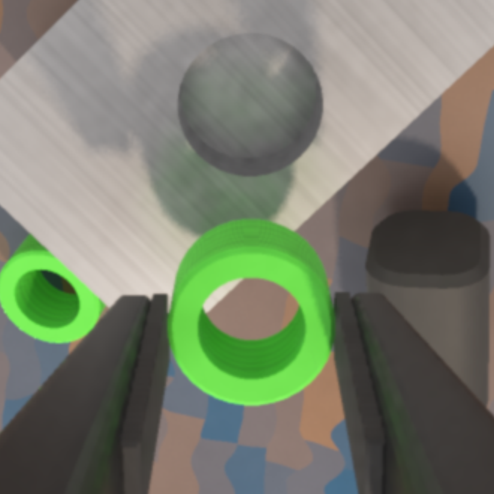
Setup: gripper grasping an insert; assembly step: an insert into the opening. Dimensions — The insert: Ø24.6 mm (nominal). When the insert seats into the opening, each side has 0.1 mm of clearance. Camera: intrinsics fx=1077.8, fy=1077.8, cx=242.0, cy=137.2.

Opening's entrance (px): [250, 105]
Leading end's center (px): [251, 293]
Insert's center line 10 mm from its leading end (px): [251, 316]
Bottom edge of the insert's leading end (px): [250, 365]
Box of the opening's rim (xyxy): [178, 33, 322, 176]
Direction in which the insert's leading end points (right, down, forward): [0.00, -0.21, 0.98]

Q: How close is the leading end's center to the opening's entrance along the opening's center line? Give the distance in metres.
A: Unclear when looking along the axis: roughly 0.0150 to 0.0350 m. A side view would settle it.
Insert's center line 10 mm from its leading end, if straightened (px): [252, 316]
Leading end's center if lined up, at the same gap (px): [253, 126]
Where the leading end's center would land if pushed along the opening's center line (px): [248, 257]

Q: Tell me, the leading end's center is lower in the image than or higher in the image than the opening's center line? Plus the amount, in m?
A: Lower, 0.0271 m

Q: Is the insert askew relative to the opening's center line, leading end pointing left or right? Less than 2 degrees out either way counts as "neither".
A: neither
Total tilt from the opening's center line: 1 degree
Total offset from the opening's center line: 0.0271 m
